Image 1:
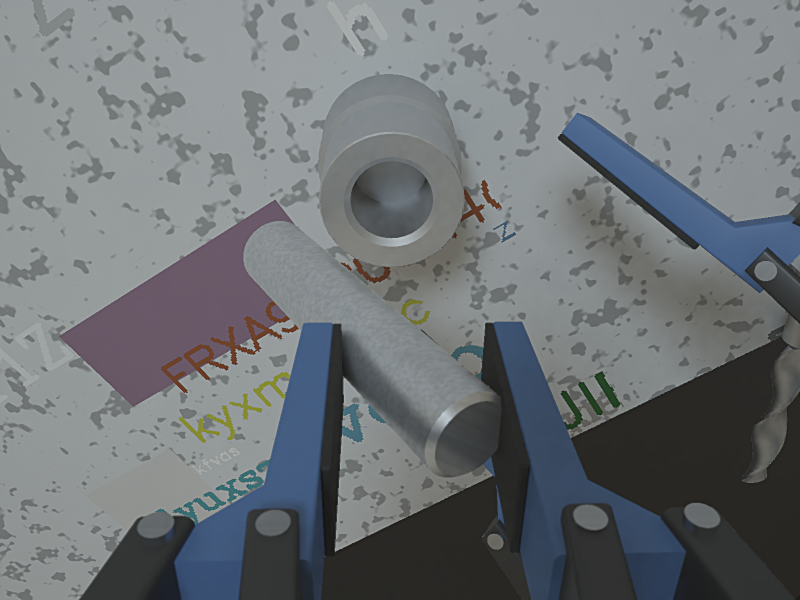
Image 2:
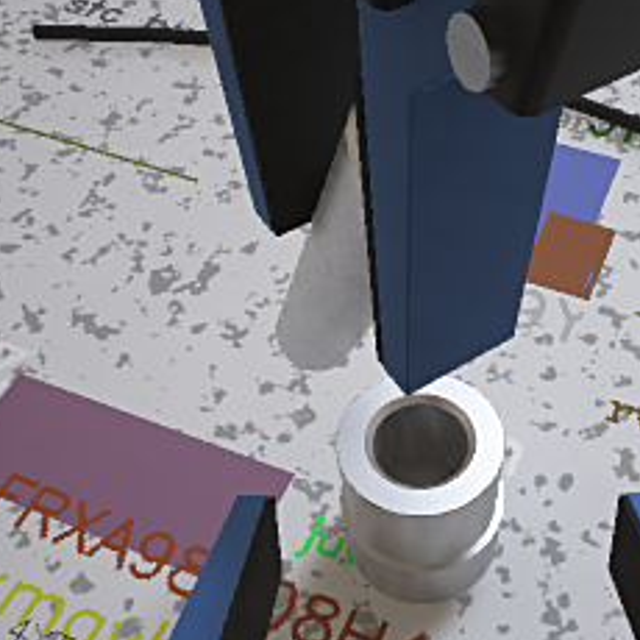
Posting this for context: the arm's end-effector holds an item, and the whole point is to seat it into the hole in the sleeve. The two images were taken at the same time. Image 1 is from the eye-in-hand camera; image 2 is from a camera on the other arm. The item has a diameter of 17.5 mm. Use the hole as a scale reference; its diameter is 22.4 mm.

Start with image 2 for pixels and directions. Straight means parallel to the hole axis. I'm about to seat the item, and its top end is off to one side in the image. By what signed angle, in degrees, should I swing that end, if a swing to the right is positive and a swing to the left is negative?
-14°

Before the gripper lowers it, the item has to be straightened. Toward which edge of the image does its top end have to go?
Left

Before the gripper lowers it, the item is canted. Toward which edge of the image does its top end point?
Right

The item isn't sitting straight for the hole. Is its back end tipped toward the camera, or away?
Toward

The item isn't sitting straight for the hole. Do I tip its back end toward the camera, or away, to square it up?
Away

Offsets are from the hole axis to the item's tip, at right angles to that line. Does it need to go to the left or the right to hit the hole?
right

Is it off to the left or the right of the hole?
left

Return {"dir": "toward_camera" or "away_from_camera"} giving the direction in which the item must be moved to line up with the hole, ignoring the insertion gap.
{"dir": "toward_camera"}

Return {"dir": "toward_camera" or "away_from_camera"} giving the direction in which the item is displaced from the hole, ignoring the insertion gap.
{"dir": "away_from_camera"}
